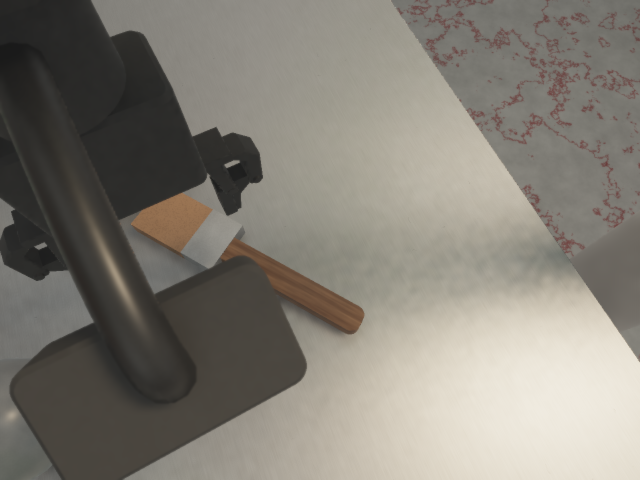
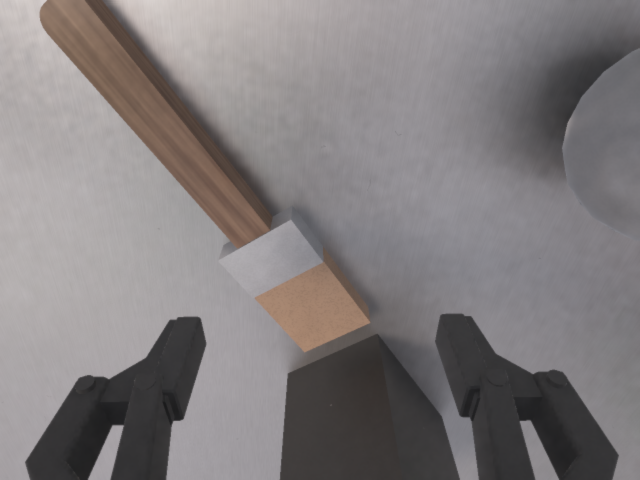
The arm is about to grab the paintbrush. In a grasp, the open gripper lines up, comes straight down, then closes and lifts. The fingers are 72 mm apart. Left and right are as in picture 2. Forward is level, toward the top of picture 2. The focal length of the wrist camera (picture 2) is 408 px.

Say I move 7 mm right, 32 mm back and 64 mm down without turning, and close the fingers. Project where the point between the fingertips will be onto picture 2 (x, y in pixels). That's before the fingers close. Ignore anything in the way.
(333, 282)

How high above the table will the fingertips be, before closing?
7 mm

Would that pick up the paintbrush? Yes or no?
No
